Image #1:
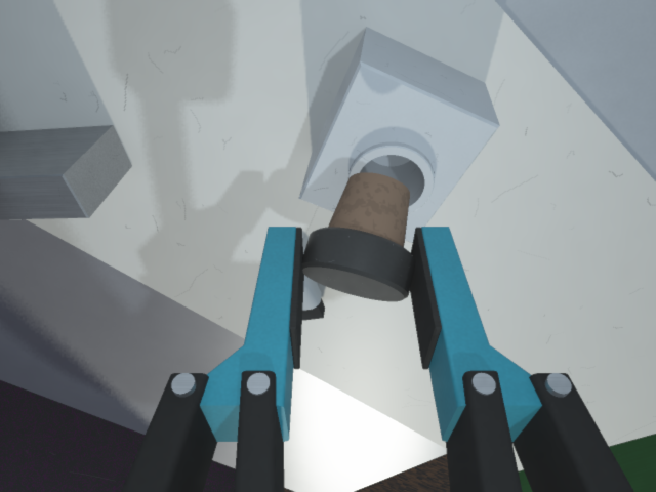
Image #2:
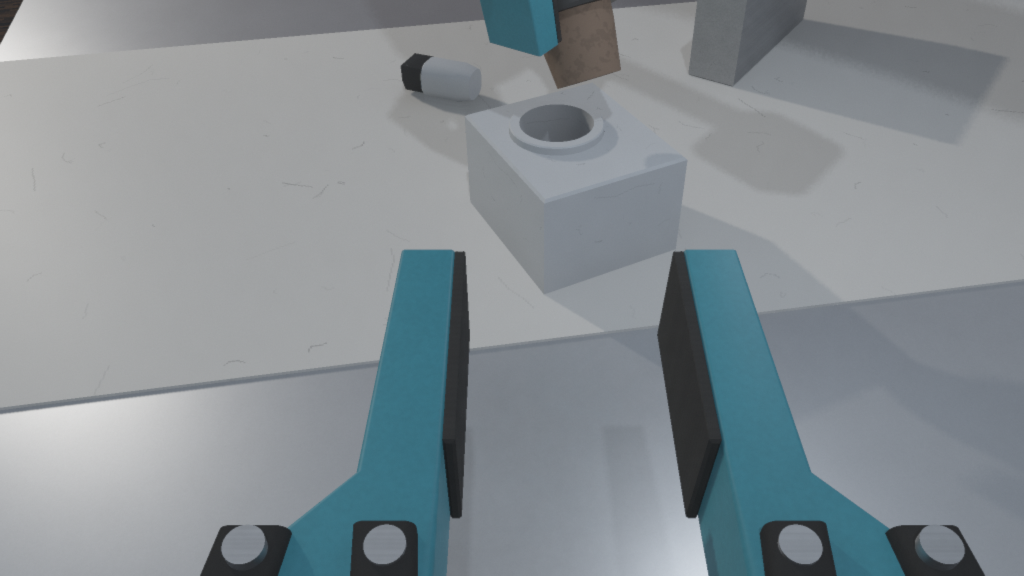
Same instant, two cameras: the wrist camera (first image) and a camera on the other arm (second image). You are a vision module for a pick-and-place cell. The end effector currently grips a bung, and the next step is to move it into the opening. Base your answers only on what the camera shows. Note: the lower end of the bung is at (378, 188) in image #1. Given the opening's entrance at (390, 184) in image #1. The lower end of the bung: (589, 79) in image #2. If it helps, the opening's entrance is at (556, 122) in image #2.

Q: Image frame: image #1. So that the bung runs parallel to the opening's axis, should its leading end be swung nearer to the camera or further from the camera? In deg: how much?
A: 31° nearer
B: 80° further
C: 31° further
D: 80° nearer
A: C

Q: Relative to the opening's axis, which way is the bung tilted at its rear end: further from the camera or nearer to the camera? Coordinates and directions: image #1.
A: Further

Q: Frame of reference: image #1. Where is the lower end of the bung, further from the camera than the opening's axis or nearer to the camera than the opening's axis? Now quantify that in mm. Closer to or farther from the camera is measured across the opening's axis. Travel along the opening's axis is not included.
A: Nearer, 9 mm

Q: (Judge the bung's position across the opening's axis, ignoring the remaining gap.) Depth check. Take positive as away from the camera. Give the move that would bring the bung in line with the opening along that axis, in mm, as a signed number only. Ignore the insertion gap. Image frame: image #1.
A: +9
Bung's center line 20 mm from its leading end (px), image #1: (362, 249)
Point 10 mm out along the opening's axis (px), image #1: (390, 201)
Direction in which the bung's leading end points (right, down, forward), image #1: [0.27, -0.92, 0.27]
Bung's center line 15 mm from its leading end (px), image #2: (575, 28)
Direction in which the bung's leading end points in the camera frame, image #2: [0.28, 0.94, 0.19]
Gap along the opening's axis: 16 mm
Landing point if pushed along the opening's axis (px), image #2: (587, 126)
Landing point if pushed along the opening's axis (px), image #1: (380, 161)

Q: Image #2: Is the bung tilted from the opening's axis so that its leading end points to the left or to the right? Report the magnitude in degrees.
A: Right, 17°

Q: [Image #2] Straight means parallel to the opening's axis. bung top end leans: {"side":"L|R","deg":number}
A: {"side":"L","deg":17}
